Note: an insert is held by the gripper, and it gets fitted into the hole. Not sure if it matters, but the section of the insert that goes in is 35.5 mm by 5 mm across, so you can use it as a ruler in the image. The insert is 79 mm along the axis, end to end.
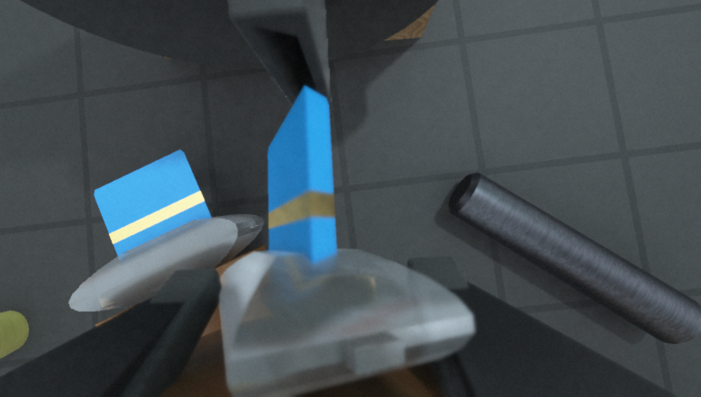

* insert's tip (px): [293, 124]
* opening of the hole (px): [297, 76]
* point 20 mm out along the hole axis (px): [302, 180]
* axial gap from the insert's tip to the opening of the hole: 8.0 mm
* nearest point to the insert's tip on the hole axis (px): [299, 117]
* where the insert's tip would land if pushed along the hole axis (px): [291, 87]

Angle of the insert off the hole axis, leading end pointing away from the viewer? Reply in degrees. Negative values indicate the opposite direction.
7

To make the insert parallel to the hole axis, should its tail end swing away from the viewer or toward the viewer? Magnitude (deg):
away, 7°

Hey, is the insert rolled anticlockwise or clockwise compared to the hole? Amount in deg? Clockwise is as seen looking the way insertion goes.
clockwise, 25°

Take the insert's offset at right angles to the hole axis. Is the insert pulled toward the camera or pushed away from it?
pushed

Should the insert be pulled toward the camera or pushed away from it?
pulled

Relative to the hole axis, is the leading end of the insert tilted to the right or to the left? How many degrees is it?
right, 1°

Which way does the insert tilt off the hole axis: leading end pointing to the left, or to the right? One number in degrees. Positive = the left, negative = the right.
-1
